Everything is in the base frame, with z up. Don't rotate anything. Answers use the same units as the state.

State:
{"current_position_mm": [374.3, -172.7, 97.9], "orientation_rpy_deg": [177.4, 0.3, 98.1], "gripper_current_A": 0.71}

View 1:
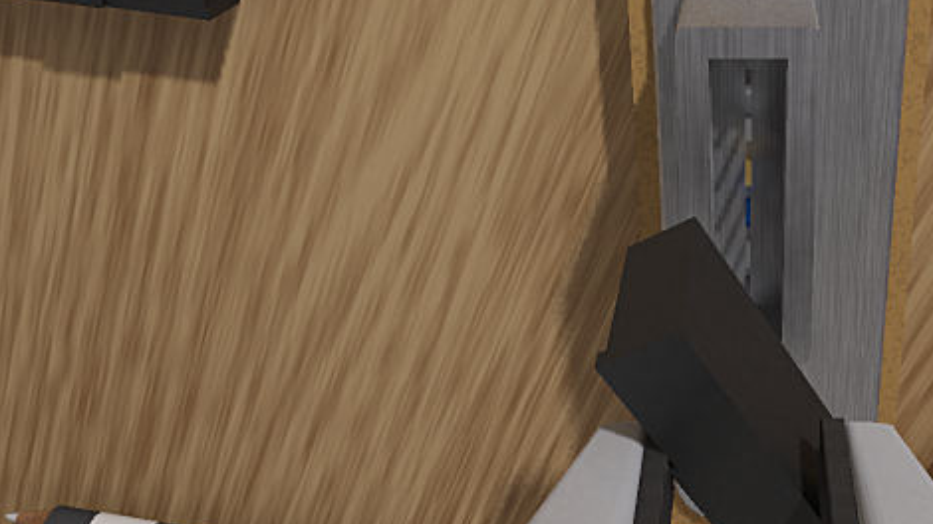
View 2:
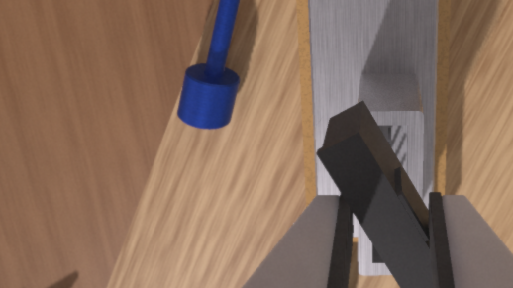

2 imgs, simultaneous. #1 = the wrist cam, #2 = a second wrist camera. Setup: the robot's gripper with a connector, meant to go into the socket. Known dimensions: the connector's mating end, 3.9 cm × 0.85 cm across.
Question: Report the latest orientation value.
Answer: [177.4, 0.3, 98.1]
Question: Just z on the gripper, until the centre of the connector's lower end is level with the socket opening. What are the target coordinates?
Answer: [374.3, -172.7, 85.6]
